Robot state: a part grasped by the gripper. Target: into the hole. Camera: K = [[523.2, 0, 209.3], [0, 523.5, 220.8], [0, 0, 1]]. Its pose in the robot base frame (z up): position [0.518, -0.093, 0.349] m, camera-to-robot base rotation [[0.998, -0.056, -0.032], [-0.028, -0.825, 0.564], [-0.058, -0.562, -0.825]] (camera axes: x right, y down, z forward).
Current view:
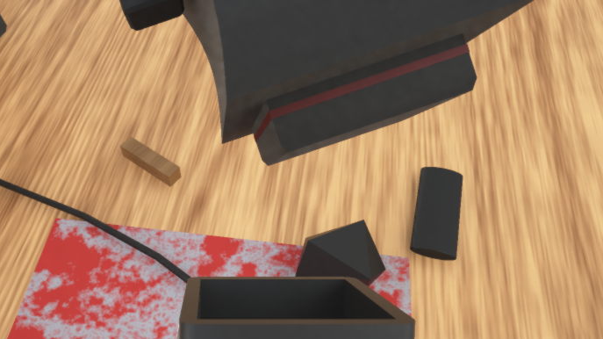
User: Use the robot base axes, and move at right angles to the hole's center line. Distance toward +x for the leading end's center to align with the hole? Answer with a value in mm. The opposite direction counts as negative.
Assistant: -9.5

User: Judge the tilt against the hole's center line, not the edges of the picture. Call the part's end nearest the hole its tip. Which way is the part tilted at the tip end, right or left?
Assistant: Right

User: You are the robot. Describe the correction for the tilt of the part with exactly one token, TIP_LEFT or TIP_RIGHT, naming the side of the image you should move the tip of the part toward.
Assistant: TIP_LEFT

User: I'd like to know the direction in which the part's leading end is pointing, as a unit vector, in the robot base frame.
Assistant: [0.26, -0.77, -0.58]
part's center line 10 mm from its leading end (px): (331, 64)
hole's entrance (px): (282, 296)

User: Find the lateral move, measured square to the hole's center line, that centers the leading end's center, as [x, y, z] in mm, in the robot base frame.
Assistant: [-9.5, 0.8, -0.1]
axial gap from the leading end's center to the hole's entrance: 22.9 mm
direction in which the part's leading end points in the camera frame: [0.32, 0.95, 0.03]
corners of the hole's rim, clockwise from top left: (200, 279), (345, 279), (396, 319), (197, 319)

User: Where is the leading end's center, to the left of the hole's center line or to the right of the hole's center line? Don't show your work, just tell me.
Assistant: right

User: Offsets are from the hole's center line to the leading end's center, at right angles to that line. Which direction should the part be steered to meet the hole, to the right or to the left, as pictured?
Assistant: It should be steered to the left.
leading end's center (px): (354, 134)

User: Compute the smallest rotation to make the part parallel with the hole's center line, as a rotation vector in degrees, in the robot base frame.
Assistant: [3, 12, -15]

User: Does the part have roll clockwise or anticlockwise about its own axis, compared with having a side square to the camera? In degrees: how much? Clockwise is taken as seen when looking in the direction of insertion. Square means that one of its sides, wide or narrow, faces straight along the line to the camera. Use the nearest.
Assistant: 16° anticlockwise
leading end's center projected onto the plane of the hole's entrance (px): (350, 297)
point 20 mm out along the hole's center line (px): (284, 155)
